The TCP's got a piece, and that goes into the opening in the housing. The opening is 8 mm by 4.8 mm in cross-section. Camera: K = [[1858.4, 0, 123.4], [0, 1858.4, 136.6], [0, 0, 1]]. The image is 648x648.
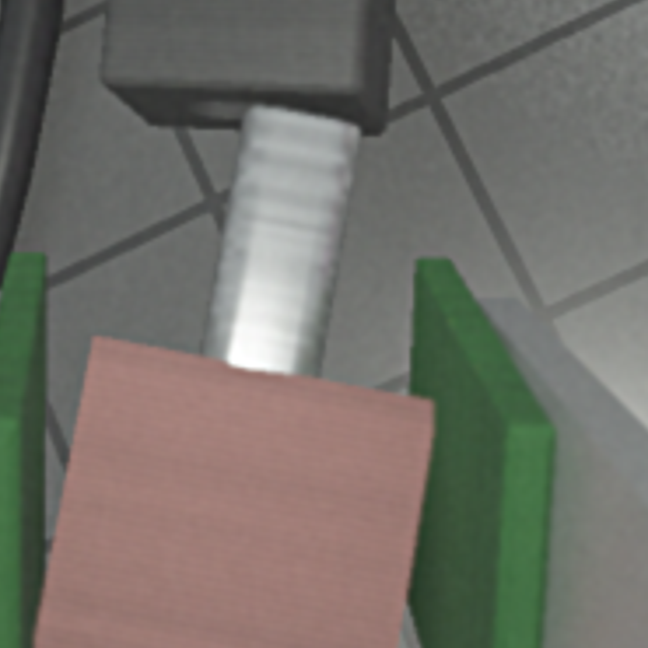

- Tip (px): [303, 120]
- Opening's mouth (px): [246, 111]
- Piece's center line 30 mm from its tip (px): [214, 618]
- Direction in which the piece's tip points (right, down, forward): [0.19, -0.97, 0.16]
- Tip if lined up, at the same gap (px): [244, 130]
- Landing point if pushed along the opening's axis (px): [305, 100]
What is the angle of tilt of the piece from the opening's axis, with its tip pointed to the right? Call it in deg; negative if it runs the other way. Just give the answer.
5
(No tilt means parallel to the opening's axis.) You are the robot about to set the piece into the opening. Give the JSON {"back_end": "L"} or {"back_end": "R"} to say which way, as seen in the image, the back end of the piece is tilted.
{"back_end": "L"}
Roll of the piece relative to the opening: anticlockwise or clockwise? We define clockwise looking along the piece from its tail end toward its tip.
Clockwise
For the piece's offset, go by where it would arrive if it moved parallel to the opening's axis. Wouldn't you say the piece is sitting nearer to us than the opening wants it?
Yes
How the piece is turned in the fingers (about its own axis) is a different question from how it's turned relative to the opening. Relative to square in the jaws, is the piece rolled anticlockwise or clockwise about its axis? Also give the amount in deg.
0°
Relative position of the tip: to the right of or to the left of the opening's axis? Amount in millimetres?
Right, 4 mm
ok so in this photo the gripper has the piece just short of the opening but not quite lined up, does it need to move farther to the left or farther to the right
farther to the left
